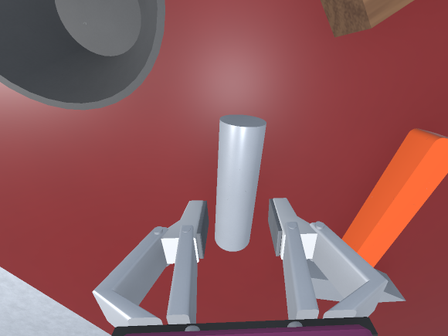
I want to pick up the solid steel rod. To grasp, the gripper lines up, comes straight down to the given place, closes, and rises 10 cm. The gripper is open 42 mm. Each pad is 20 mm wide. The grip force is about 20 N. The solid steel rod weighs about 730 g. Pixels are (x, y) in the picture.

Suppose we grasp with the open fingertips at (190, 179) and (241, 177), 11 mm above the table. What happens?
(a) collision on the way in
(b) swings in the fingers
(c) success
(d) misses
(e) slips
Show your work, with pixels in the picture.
Way in: a finger hits the solid steel rod at (243, 181).
Answer: a
